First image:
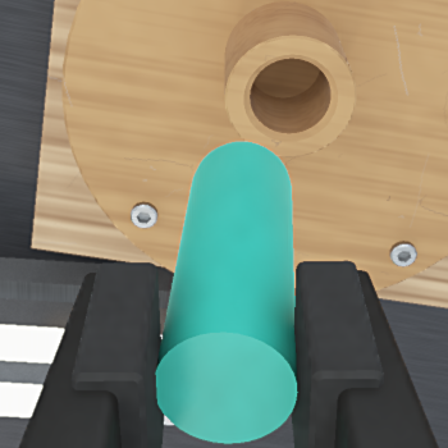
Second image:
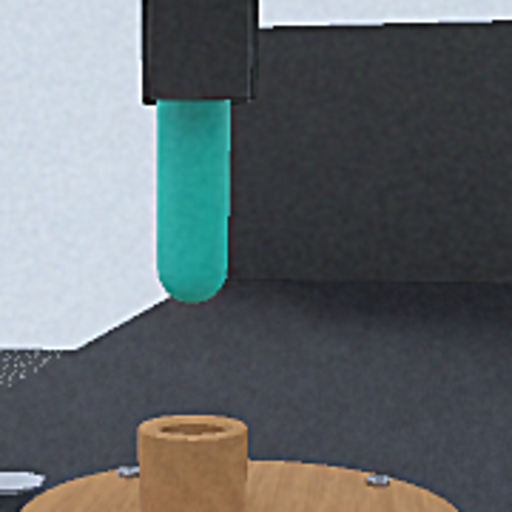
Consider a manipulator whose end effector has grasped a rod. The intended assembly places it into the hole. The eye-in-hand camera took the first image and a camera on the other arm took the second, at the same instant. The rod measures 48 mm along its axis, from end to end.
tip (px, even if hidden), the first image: (243, 168)
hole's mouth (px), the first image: (290, 99)
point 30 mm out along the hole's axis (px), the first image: (305, 176)
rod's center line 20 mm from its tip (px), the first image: (237, 240)
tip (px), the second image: (191, 301)
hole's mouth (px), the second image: (192, 426)
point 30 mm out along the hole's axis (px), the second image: (192, 289)
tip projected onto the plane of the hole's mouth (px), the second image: (191, 435)
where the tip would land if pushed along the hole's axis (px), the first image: (239, 96)

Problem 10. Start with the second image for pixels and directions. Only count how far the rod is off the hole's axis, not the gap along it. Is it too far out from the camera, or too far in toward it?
Too far in toward the camera, 9.3 mm.

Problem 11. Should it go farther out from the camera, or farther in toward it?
Farther out from the camera, 9.3 mm.

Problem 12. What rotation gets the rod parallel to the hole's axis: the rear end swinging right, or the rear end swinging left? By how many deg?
1° left

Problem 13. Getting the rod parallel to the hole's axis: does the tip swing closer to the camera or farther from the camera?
closer

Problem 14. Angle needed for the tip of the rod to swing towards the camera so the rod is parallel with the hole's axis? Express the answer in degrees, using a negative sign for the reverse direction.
3
